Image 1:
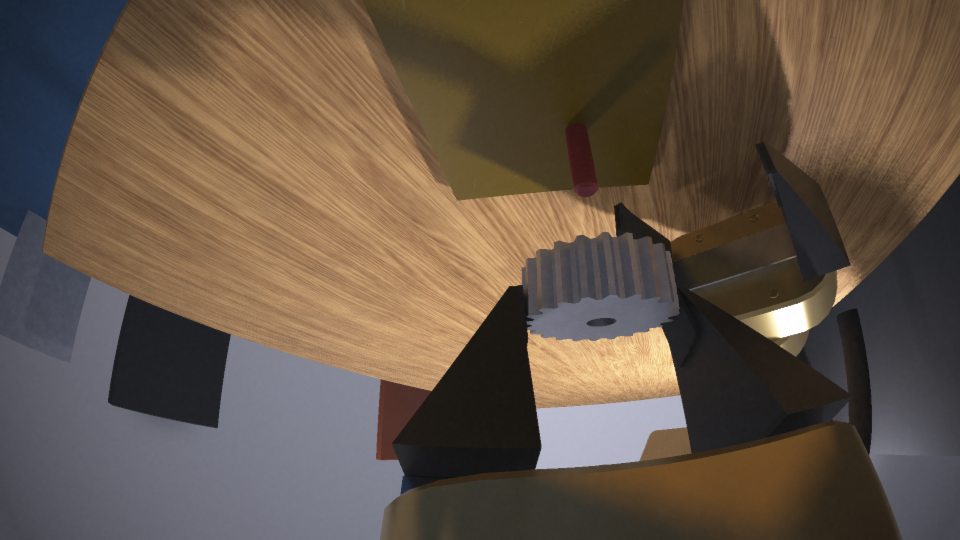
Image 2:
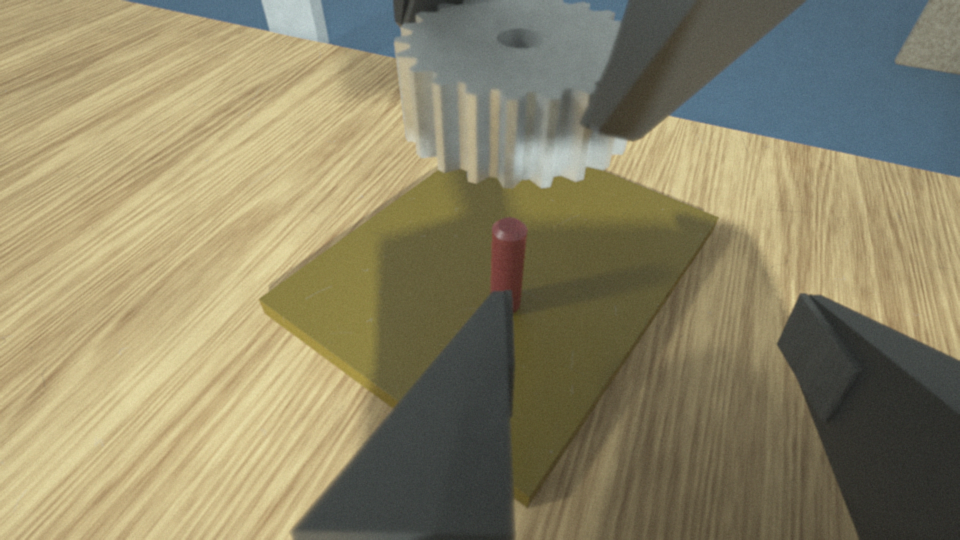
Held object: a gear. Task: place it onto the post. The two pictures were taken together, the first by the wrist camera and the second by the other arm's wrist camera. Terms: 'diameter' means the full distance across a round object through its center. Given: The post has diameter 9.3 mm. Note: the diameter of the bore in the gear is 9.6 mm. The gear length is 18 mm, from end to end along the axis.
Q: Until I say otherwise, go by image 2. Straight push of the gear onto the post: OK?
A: Yes. It's lined up and straight, so guide it straight on.
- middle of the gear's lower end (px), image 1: (596, 269)
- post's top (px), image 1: (586, 192)
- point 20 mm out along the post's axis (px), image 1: (593, 240)
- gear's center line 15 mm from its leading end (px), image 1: (600, 313)
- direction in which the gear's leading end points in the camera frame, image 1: [0.02, -0.91, 0.41]
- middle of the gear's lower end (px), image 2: (516, 120)
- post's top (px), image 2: (509, 225)
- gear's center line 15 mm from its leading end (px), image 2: (520, 53)
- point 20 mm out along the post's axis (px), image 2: (513, 160)
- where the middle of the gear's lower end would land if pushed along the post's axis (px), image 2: (510, 225)
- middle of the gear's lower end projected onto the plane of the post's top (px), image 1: (586, 192)

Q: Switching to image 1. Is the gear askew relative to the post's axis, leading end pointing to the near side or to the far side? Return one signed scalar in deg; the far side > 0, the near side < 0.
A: 0
